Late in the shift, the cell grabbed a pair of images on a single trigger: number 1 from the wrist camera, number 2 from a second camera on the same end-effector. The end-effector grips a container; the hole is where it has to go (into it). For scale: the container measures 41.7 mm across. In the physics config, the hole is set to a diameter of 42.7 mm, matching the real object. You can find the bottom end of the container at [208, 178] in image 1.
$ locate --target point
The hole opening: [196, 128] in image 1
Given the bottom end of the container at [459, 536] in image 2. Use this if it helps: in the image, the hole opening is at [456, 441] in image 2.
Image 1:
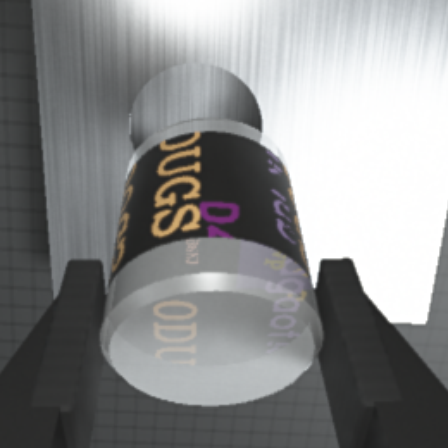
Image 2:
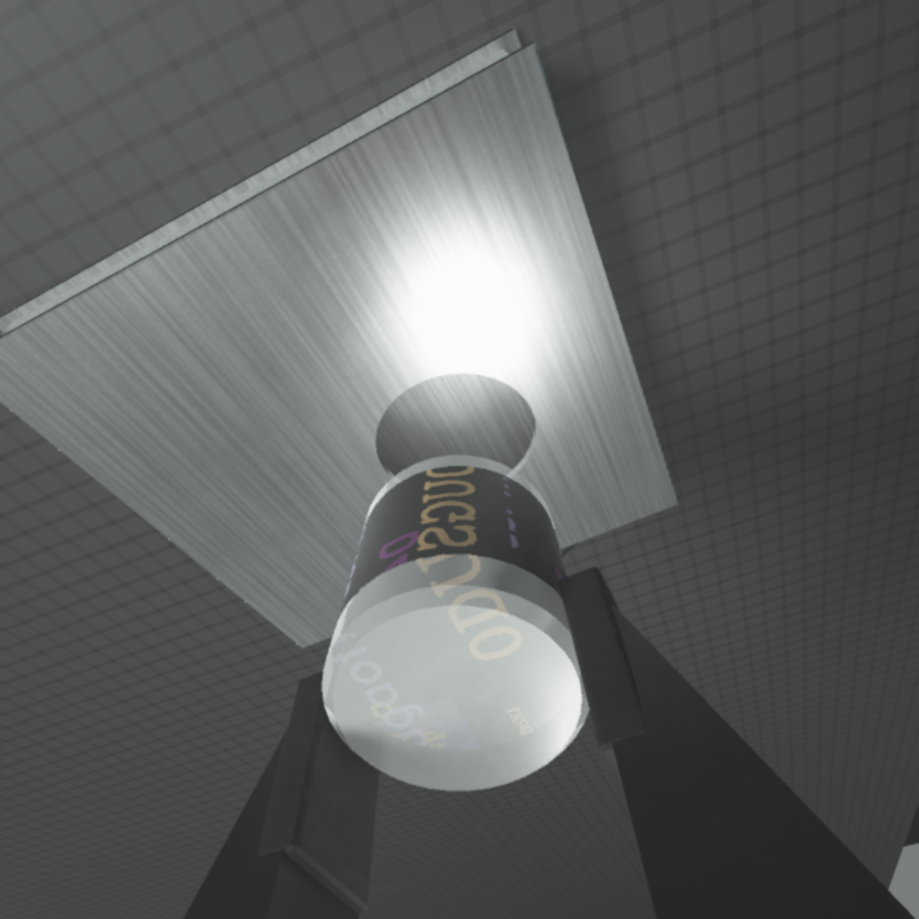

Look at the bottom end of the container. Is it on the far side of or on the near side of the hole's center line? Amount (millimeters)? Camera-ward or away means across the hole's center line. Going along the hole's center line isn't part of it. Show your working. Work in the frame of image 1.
Image 1: leading end at [208, 178], hole at [196, 128]
Image 2: leading end at [459, 536], hole at [456, 441]
Let g be the gap along the axis, d the offset away from image 1's camera, and s the offset to the right in image 1
s ≈ 2.7 mm
In image 1 it looks 13.1 mm out along the axis: 0.32 g + 0.95 d - 0.02 s = 13.1
In image 2 it looks 21.0 mm out along the axis: 0.64 g - 0.72 d + 0.27 s = 21.0
Solving: g = 34.3 mm, d = 2.3 mm
So: 2.3 mm to the far side
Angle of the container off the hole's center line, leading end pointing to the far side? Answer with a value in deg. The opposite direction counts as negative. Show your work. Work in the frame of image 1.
If it were straight, the container would be seen about 24° from end-on
It's seen about 42° from end-on
Its back end leans 42 - 24 = 18° to the far side, so its leading end points to the near side
So: -18
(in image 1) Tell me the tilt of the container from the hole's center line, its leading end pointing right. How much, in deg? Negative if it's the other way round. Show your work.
Leading end at [208, 178]
30 mm back along its center line: [210, 273]
If it were straight, that would be at [212, 239]
The difference has a component of 4.0 px left
At about 4.78 px/mm, that's 4.0 / 4.78 = 0.8 mm
Its back end leans asin(0.8 / 30) = 2° that way, so its leading end points right
So: 2
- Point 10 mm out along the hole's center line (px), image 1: [196, 139]
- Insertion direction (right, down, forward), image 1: [-0.03, -0.31, 0.95]
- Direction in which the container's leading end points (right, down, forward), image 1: [-0.01, -0.58, 0.81]
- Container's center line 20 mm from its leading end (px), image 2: [458, 591]
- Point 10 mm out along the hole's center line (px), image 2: [461, 466]
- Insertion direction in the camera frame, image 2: [-0.12, -0.65, 0.75]
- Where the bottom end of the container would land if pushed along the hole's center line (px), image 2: [443, 440]
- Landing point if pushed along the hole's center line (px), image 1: [204, 134]
